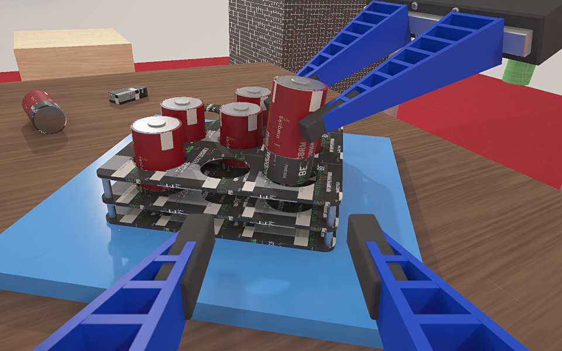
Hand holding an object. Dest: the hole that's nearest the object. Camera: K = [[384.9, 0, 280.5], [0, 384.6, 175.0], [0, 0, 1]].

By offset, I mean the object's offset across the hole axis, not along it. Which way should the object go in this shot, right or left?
It should go right.
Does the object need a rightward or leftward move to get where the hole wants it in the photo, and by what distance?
Rightward, 4.7 mm
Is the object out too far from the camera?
No
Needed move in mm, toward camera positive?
-3.0 mm
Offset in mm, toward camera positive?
3.0 mm
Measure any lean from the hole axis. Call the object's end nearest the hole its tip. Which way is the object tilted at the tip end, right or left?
Left
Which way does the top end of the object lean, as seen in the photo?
Right
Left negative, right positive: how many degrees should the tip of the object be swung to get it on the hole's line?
5°
